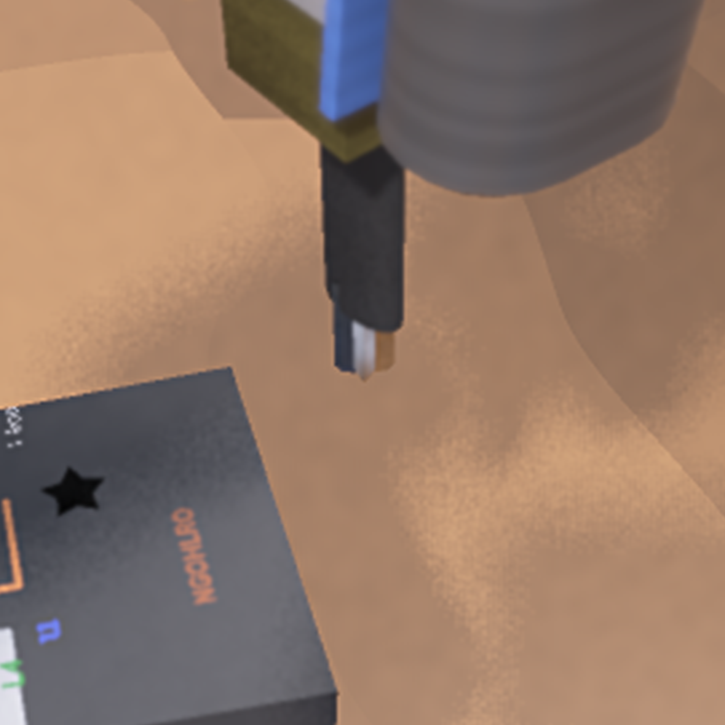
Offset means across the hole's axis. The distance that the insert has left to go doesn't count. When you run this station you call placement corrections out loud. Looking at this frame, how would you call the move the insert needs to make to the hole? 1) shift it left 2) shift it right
1
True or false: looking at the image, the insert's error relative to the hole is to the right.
True
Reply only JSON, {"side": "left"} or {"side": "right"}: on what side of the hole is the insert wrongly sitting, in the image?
{"side": "right"}
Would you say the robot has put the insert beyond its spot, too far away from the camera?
Yes
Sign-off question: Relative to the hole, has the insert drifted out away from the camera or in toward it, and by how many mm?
Out away from the camera, 6 mm
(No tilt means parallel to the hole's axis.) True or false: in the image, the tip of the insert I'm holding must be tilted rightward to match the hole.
False
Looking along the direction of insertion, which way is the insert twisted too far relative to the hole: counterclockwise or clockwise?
counterclockwise
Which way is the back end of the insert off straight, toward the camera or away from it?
Toward the camera, by 3°.
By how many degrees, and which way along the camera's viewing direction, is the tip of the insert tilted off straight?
3° away from the camera
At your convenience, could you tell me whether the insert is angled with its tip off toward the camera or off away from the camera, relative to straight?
Away
